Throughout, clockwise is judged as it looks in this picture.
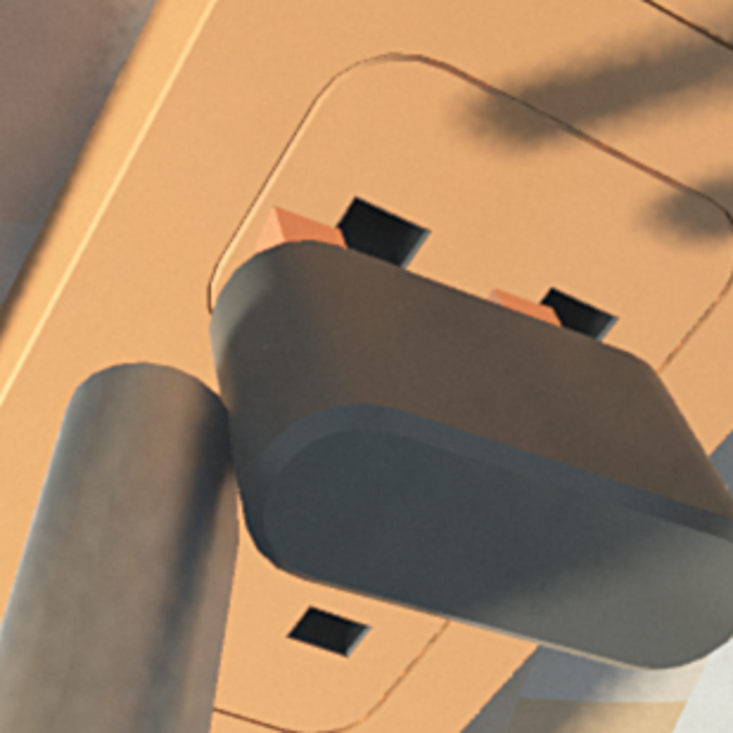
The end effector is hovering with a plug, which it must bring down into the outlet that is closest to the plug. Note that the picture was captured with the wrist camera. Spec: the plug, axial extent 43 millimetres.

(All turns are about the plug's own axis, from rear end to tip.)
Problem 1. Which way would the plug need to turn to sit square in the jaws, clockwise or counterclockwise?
counterclockwise
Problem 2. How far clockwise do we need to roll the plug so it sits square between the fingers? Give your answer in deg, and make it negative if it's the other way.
-24
